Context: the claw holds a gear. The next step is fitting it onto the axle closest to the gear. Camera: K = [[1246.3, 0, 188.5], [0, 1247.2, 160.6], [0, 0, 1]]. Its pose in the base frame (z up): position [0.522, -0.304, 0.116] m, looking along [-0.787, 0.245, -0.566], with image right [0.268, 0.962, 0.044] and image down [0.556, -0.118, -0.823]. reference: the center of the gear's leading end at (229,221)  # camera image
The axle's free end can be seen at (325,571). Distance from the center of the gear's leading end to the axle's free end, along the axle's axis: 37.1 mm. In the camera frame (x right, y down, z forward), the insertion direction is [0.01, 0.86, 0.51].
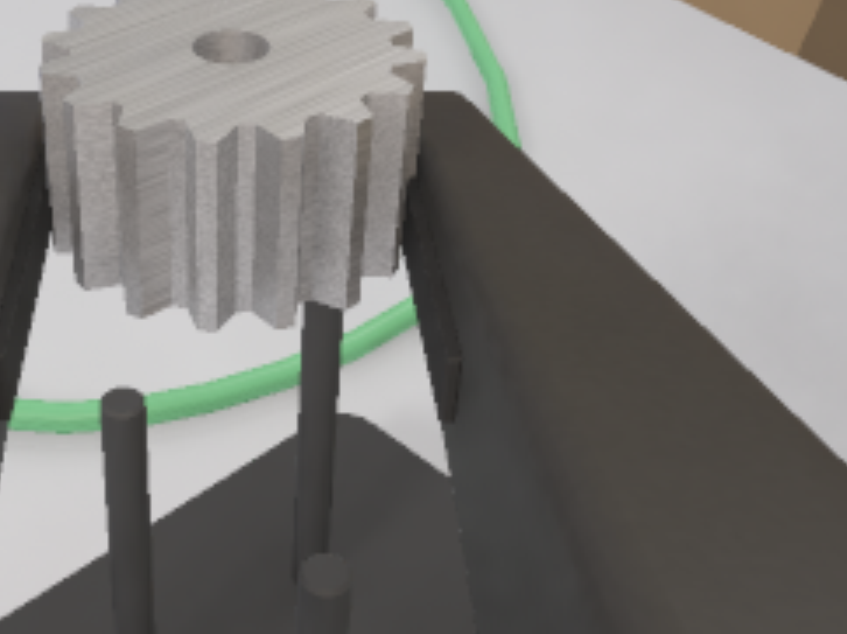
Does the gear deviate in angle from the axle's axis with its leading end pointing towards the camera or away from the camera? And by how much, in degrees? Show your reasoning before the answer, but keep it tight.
If it were straight, the gear would be seen about 57° from end-on
It's seen about 57° from end-on
Its rear end leans 57 - 57 = 0°
=> 0°
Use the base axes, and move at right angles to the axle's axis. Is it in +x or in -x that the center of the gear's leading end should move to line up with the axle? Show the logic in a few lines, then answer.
Move right ≈ 8.9 mm, along [0.35, 0.94, 0.06]
Move away from the camera ≈ -0.8 mm, along [-0.93, 0.35, -0.06]
x: 8.9 × 0.35 + -0.8 × -0.93 = 3.9 mm
=> +x
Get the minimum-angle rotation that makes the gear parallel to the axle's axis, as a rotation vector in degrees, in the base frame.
[0, 0, 0]
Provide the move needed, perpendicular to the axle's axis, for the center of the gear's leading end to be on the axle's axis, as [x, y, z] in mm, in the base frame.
[3.9, 8.1, 0.6]
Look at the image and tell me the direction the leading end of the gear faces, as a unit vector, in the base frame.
[0.08, 0.03, -1.00]
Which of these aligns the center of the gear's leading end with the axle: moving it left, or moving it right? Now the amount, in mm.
8.9 mm right
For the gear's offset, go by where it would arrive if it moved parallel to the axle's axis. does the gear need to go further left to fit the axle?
no
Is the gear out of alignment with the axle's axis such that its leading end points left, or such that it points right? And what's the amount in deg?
0°
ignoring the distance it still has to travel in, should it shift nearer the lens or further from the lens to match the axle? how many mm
nearer the lens, 0.8 mm
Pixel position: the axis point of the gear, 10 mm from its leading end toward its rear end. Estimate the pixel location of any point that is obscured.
(230,106)
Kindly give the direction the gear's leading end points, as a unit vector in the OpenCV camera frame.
[0.01, 0.86, 0.51]
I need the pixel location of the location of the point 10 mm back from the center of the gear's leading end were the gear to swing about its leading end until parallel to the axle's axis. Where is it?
(230,106)
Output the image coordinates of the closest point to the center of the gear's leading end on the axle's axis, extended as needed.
(346,231)
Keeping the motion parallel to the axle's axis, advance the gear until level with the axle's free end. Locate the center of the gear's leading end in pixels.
(228,558)
